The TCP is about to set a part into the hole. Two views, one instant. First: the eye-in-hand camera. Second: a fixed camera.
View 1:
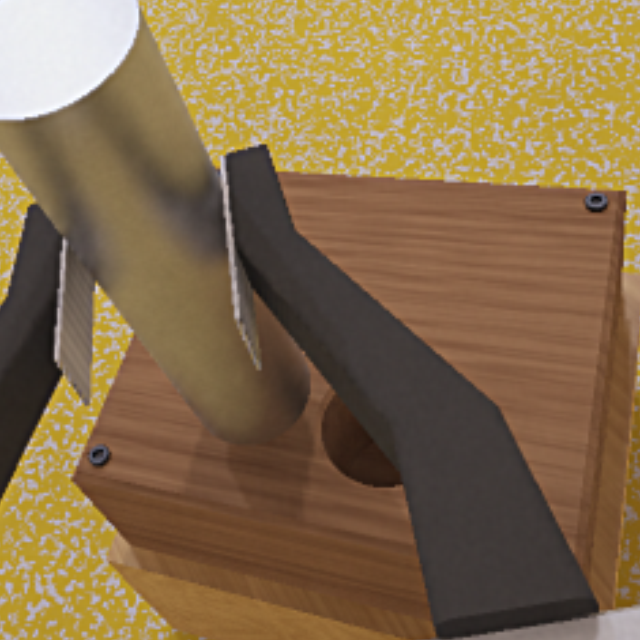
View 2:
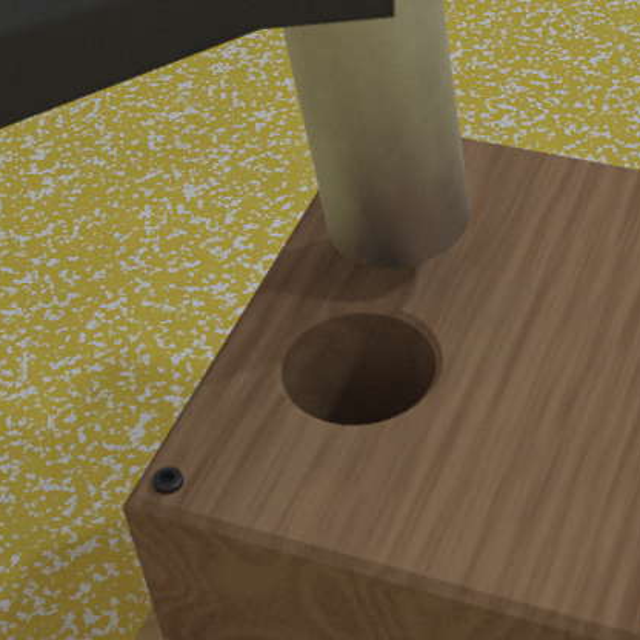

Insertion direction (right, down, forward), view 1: [0.29, 0.62, 0.73]
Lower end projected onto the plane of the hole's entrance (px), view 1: (262, 410)
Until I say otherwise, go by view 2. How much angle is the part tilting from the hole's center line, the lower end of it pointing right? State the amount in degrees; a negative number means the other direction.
+5
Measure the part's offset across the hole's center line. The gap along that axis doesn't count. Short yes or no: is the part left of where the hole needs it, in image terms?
No
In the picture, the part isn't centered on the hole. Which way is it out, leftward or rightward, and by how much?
Rightward, 8.7 mm
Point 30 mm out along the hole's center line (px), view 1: (357, 340)
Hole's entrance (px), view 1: (384, 423)
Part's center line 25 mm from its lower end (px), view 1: (214, 327)
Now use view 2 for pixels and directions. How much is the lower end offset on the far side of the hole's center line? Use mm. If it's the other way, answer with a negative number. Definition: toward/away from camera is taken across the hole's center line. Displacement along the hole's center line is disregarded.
+23.2
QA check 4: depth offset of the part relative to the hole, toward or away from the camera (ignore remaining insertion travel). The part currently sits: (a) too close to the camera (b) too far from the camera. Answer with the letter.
b
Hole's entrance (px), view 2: (357, 362)
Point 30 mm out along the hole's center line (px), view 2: (342, 219)
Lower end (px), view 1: (251, 387)
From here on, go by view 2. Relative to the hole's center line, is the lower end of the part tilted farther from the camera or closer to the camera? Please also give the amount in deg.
1° closer
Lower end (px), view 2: (398, 219)
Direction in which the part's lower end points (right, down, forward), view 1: [0.30, 0.55, 0.78]
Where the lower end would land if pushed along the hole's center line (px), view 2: (401, 261)
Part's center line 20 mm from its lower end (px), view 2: (381, 120)
